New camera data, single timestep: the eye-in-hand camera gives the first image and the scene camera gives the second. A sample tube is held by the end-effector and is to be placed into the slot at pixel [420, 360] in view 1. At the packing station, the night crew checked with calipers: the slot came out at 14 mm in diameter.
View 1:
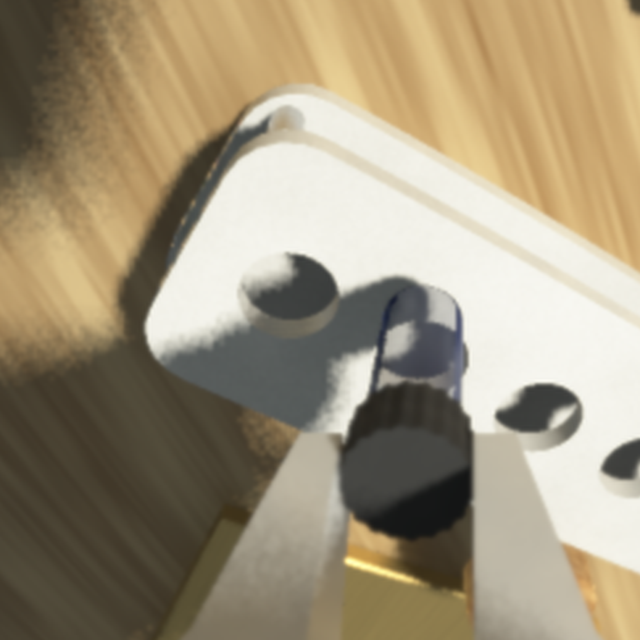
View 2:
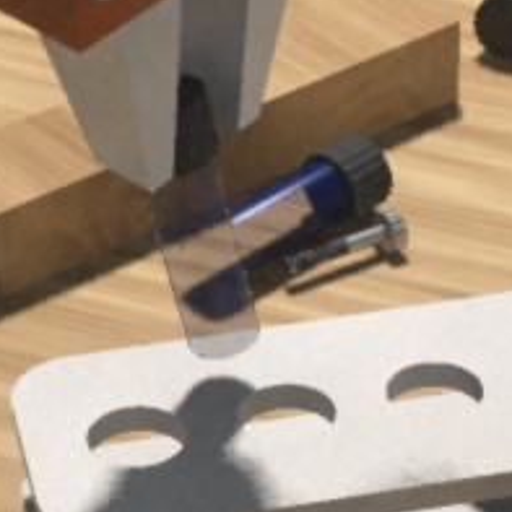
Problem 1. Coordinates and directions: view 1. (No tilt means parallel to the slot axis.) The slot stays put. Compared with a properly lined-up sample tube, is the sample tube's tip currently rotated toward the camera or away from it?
The tip is rotated 11.2° away from the camera.
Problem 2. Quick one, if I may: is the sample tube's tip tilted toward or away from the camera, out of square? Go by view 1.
Away
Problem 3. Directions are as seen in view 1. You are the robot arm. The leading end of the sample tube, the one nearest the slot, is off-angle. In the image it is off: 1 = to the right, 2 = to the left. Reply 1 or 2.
1
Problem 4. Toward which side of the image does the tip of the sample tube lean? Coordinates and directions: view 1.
Right
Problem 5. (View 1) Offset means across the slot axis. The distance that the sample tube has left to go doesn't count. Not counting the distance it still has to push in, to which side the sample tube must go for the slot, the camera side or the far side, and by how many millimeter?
To the far side, 11.9 mm.
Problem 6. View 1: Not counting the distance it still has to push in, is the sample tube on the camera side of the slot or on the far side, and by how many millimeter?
On the camera side, 11.9 mm.
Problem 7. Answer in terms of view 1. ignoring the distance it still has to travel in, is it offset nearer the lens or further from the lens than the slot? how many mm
nearer the lens, 11.9 mm
